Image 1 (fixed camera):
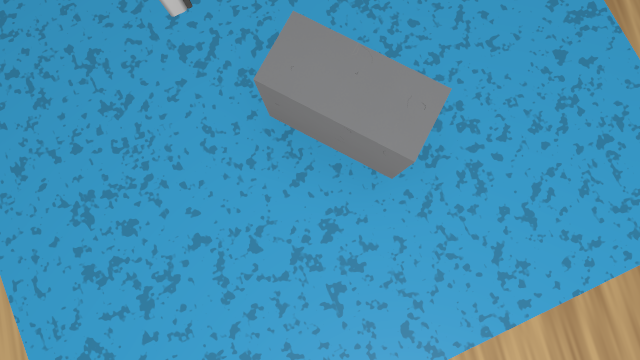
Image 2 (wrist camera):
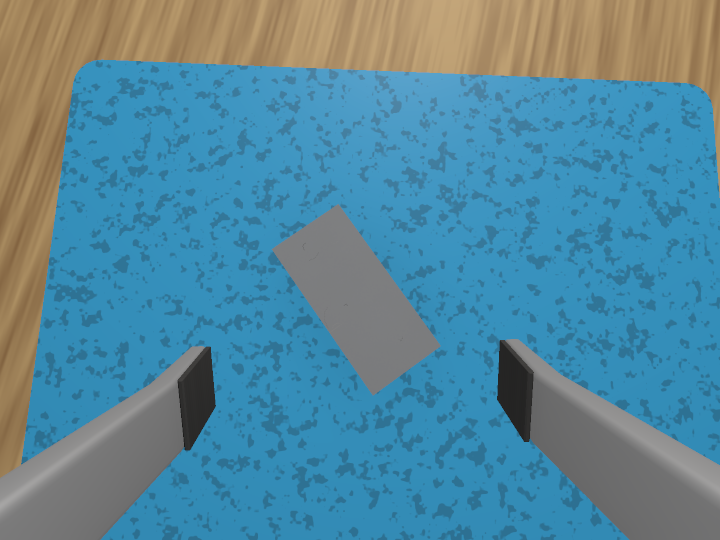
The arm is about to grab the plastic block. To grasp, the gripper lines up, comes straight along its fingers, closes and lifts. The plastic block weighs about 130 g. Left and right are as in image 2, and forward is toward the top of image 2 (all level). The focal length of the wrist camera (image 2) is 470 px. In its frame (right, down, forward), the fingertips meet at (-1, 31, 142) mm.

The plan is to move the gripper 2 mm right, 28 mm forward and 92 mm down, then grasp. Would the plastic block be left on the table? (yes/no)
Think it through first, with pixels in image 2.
Open fingertips: (274, 305) and (444, 301)
Their height above the table: 17 mm
Way in: clear.
The fingers overlap it by 41 mm from their tips.
Width at the pads: 54 mm
Once gripped, the pads press on it head-on.
Weight: about 130 g
Center of mass: (355, 301)
The pads can hold that.
Answer: no
